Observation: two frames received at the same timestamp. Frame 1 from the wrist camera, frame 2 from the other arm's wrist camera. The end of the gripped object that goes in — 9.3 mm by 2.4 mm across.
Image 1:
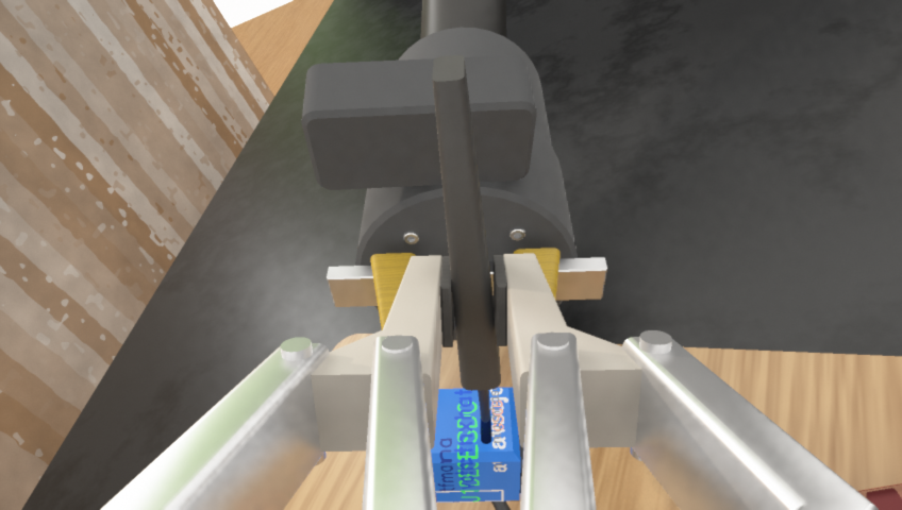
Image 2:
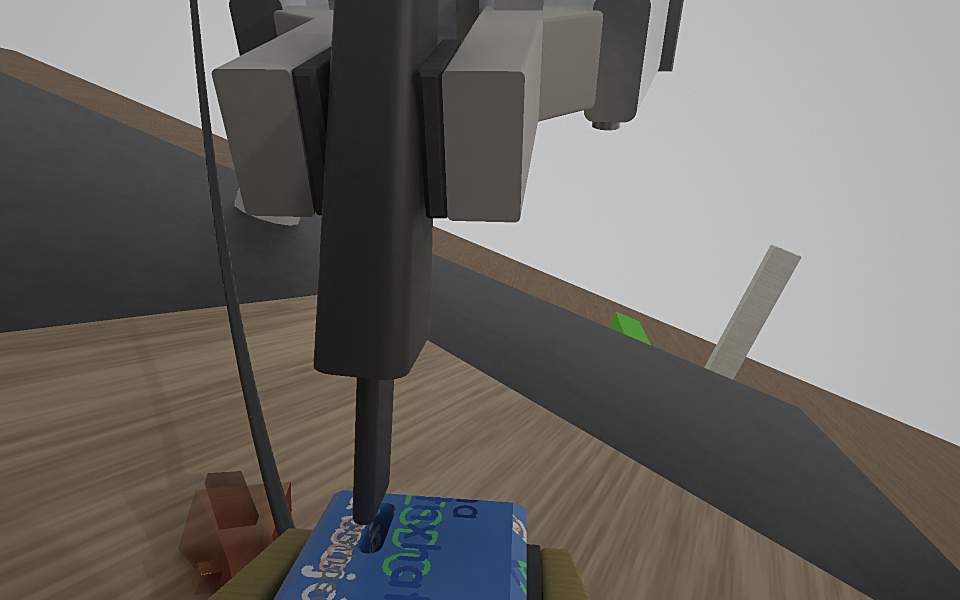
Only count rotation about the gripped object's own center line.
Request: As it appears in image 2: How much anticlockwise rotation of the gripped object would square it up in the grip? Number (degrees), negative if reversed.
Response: 0
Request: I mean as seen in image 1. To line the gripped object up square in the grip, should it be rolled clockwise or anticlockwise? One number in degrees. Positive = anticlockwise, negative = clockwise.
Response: 0
